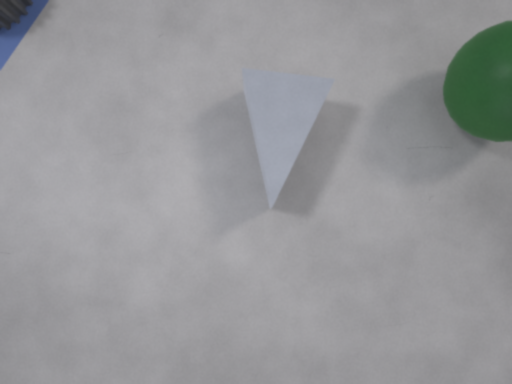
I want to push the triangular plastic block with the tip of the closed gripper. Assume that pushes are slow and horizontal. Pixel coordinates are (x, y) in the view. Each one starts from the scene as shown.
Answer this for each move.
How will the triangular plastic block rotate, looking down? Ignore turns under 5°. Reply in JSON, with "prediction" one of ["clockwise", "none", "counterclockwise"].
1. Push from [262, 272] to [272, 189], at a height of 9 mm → {"prediction": "none"}
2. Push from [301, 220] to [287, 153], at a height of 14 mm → {"prediction": "clockwise"}
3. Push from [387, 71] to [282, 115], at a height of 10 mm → {"prediction": "counterclockwise"}
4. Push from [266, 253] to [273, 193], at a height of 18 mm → {"prediction": "none"}
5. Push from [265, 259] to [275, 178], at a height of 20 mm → {"prediction": "none"}
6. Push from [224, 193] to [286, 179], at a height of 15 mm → {"prediction": "counterclockwise"}
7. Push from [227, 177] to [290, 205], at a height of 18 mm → {"prediction": "counterclockwise"}
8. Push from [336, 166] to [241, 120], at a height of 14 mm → {"prediction": "clockwise"}
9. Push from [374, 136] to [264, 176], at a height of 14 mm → {"prediction": "clockwise"}
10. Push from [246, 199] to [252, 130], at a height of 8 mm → {"prediction": "none"}
